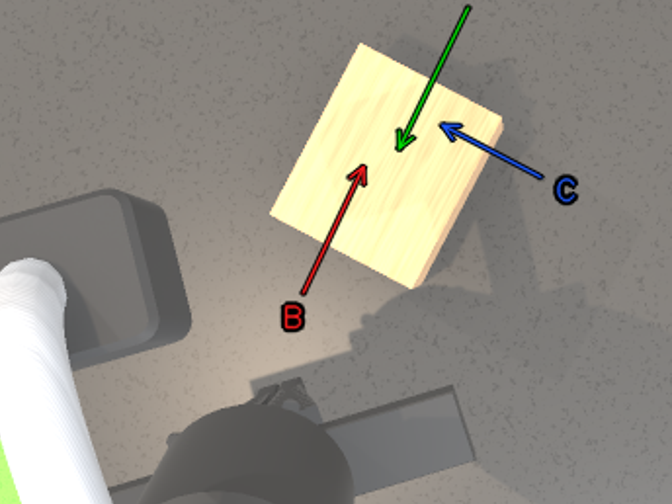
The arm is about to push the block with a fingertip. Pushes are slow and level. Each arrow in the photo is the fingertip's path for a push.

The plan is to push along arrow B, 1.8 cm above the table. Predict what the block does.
It slides, and turns clockwise by about 10° (seen from above).

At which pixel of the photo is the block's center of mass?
(392, 169)

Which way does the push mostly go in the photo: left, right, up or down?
up

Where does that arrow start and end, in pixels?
From (303, 293) to (363, 166)
